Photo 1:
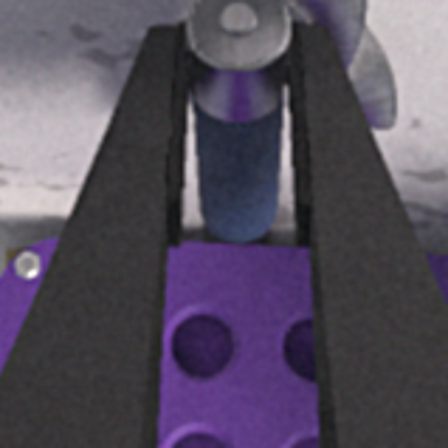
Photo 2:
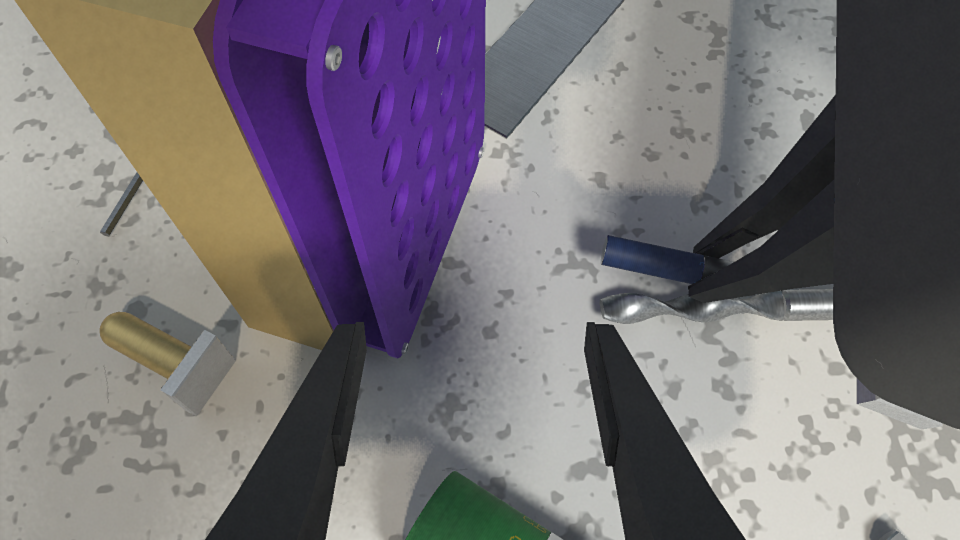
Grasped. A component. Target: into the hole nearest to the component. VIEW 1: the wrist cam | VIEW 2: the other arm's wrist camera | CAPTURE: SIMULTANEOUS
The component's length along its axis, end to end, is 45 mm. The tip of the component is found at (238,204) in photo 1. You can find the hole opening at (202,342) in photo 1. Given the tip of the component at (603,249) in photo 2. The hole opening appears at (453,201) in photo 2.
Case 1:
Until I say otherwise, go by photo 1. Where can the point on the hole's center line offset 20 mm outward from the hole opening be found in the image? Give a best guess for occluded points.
(211,307)
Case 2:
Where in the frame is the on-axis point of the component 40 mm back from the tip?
(238,44)
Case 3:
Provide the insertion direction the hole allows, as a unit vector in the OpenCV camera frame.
[-0.09, 0.56, 0.82]
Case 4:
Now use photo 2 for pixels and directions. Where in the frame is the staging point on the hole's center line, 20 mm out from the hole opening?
(508,216)
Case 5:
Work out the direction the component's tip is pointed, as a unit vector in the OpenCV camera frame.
[-0.98, -0.21, 0.06]
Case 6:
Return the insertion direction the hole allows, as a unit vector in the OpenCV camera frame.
[-0.95, -0.27, 0.15]
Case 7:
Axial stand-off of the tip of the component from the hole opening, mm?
54.4 mm
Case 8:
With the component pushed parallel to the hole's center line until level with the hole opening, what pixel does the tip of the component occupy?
(452,208)
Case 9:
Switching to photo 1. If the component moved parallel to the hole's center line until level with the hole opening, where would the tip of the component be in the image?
(208,322)
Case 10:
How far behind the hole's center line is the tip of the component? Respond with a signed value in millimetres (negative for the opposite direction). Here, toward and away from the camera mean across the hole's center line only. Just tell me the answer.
3.4
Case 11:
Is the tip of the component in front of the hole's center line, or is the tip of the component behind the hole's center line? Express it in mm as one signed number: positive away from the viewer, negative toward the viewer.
3.4
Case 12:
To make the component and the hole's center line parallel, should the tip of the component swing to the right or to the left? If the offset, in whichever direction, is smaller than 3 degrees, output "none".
left
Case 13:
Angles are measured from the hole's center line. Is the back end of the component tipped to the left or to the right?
left
